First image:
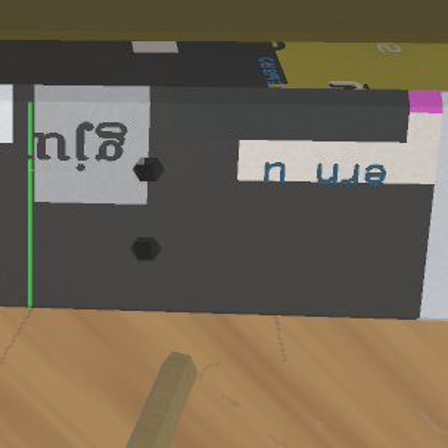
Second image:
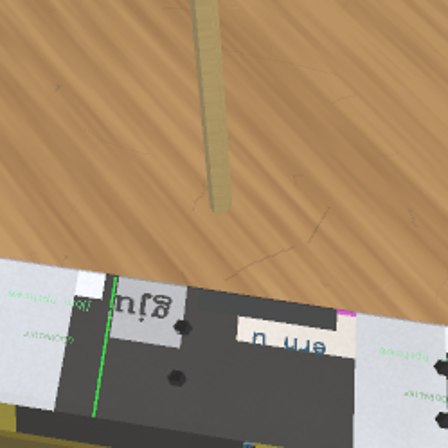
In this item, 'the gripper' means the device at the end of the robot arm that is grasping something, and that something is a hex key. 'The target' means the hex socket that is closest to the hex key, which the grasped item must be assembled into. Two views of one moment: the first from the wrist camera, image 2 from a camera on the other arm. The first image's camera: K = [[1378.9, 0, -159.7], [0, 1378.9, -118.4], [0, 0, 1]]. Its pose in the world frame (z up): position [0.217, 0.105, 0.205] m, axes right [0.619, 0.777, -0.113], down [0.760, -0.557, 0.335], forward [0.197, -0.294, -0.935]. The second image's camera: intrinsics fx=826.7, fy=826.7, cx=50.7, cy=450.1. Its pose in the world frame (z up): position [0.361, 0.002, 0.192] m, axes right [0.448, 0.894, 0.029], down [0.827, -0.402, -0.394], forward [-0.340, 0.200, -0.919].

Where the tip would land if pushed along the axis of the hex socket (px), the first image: [146, 174]
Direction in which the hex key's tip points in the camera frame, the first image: [0.40, -0.12, 0.91]
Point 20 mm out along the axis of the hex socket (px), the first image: [166, 269]
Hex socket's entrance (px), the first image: [148, 170]
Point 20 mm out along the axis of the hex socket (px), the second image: [203, 264]
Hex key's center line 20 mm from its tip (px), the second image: [210, 85]
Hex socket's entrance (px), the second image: [182, 326]
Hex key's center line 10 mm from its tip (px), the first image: [160, 415]
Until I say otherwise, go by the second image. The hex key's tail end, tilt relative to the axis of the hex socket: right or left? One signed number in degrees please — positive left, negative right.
19
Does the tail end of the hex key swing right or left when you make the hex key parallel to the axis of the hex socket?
Right
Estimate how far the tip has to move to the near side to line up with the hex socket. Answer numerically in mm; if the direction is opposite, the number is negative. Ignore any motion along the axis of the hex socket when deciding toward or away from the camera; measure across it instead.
-1
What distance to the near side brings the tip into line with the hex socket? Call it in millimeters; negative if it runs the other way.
-1
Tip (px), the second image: [221, 208]
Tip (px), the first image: [180, 366]
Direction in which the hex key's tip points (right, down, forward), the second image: [0.23, 0.60, 0.77]
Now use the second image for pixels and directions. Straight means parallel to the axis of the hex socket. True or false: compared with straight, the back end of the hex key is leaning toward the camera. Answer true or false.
false
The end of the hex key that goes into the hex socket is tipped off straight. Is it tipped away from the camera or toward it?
toward
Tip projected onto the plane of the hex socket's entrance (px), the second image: [181, 329]
